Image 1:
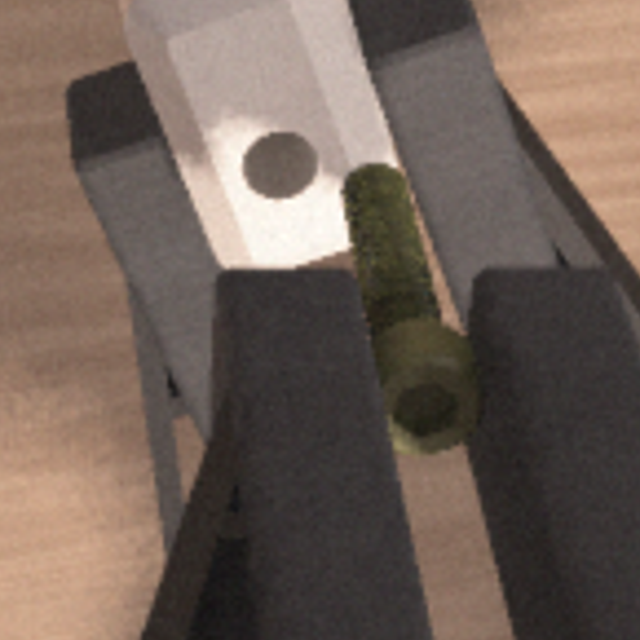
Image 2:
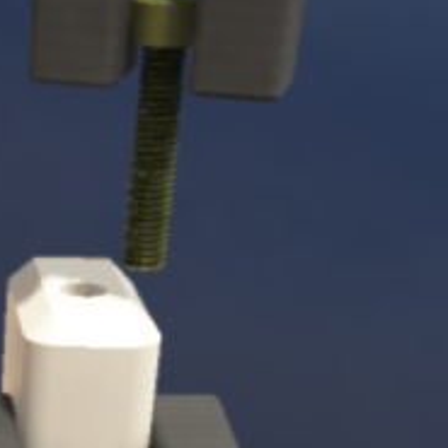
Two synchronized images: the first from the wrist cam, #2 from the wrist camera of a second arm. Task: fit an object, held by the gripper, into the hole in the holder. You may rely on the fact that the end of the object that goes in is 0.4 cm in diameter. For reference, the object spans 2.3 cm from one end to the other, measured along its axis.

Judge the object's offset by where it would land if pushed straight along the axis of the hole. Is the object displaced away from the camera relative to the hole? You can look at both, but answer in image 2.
No

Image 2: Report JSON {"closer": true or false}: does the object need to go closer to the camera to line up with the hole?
{"closer": false}

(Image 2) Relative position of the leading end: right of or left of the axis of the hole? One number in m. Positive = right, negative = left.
0.0051

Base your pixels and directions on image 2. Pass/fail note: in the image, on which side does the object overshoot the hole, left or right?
Right

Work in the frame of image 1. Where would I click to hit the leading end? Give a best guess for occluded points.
(373, 190)

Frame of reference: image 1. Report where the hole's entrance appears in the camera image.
(280, 165)

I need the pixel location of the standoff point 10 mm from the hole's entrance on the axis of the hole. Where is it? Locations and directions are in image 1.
(294, 249)

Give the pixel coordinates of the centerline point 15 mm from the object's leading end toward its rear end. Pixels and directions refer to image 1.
(405, 325)

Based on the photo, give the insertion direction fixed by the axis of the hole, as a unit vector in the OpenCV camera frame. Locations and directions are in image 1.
[0.00, -0.53, 0.85]

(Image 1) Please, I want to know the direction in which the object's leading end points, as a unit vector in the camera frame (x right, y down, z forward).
[0.00, -0.53, 0.85]

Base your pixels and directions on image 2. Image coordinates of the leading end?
(142, 265)

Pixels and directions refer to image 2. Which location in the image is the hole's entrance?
(83, 290)

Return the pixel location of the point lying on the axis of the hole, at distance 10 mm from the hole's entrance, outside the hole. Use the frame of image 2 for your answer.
(92, 183)

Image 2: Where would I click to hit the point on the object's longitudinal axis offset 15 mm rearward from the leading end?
(159, 95)

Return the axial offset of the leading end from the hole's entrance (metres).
0.0031

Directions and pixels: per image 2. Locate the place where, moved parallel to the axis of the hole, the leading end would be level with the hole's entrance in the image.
(139, 297)

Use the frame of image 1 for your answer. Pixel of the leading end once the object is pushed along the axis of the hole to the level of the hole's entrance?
(367, 165)

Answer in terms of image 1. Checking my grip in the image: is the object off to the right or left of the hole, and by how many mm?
Right, 5.0 mm
